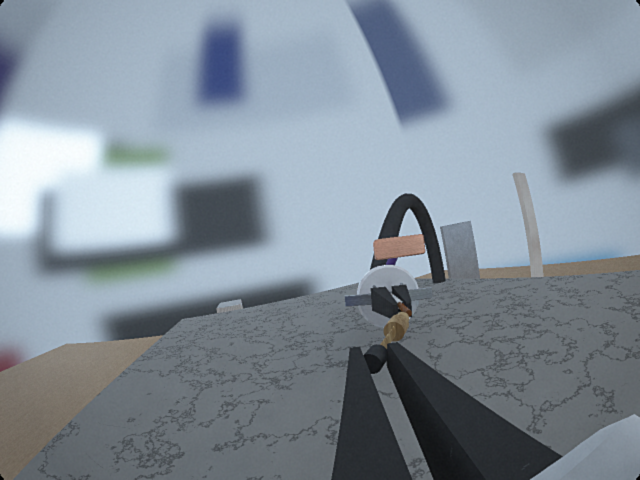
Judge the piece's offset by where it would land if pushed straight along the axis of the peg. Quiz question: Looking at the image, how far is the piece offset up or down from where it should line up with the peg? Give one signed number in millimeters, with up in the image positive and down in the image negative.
-2.1 mm
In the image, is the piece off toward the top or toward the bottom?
Bottom
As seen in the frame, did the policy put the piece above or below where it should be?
Below
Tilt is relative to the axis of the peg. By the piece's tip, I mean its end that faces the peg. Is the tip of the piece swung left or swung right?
It's swung right.
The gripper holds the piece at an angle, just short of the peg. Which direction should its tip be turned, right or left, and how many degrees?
Left, 22 degrees
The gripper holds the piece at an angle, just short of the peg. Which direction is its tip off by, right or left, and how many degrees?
Right, 22 degrees
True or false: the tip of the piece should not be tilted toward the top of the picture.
True
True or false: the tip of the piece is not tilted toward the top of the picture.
False
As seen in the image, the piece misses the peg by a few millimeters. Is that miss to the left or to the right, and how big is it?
To the left, 5.7 mm
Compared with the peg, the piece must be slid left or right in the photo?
Right
